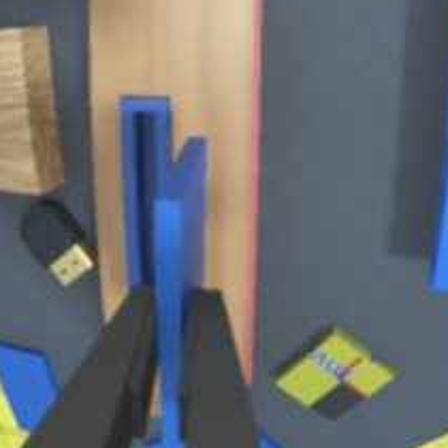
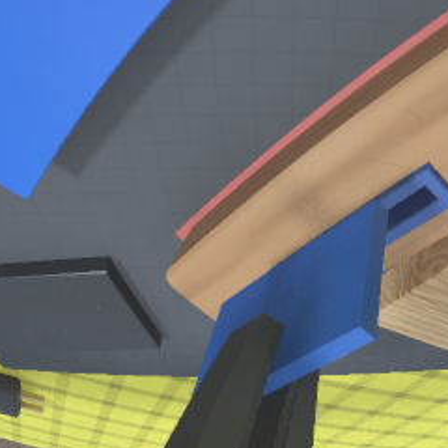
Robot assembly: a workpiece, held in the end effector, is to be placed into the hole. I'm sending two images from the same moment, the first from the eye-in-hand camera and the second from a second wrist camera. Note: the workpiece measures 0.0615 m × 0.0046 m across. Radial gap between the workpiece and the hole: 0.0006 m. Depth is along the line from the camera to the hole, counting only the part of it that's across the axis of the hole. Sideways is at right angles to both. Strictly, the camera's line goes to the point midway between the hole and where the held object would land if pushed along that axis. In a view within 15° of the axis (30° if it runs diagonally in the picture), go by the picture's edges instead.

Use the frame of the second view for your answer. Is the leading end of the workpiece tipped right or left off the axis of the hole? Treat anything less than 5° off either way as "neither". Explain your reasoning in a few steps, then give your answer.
Leading end at (295, 261)
30 mm back along its center line: (273, 350)
If it were straight, that would be at (267, 348)
The difference has a component of 7.0 px right
At about 4.34 px/mm, that's 7.0 / 4.34 = 1.6 mm
Its back end leans asin(1.6 / 30) = 3° that way, so its leading end points left
So: neither
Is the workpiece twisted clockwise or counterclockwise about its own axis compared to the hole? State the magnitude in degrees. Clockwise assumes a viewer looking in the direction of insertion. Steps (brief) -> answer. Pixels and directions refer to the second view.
Across its leading end, its midline runs from (289, 256) to (301, 266)
Matched to the hole, that would run from (289, 256) to (302, 266)
So it's rolled about 1° clockwise
So: Clockwise, 1°
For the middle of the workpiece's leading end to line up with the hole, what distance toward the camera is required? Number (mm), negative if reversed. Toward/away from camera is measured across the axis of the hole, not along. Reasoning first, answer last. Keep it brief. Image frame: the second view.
The second view: leading end at (295, 261), hole at (352, 244)
The first view: leading end at (195, 250), hole at (146, 215)
Let g be the gap along the axis, d the offset away from the second view's camera, and s the offset to the right in the second view
s ≈ -14.2 mm
In the second view it looks 8.3 mm out along the axis: 0.66 g + 0.75 d + 0.05 s = 8.3
In the first view it looks 3.6 mm out along the axis: 0.42 g - 0.52 d + 0.74 s = 3.6
Solving: g = 23.2 mm, d = -8.4 mm
So: -8.4
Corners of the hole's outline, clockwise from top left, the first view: (134, 112), (154, 113), (159, 304), (141, 302)
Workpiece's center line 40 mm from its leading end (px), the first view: (169, 345)
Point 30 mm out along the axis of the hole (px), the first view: (126, 260)
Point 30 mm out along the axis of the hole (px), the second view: (335, 315)
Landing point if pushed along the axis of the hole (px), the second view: (314, 209)
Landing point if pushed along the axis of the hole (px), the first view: (202, 216)
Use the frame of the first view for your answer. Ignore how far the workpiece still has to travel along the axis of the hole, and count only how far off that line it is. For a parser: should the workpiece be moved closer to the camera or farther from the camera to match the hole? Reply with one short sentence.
It should be moved farther from the camera.
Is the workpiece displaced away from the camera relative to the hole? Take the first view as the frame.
No
